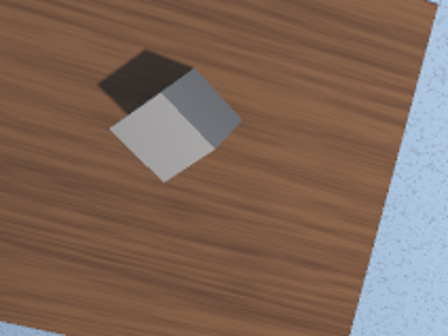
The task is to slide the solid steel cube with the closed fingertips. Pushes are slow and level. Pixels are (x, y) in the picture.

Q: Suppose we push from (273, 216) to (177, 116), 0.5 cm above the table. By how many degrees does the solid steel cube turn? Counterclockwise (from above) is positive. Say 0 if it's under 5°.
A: -35
